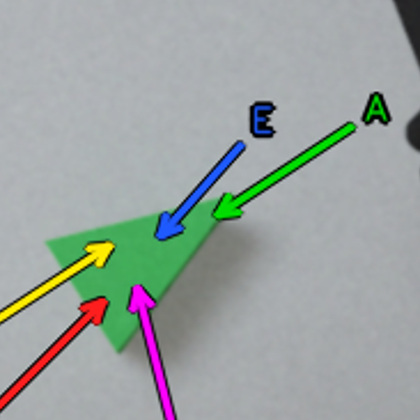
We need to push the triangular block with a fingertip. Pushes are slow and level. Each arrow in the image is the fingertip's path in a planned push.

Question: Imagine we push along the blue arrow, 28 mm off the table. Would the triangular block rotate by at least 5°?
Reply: Yes.
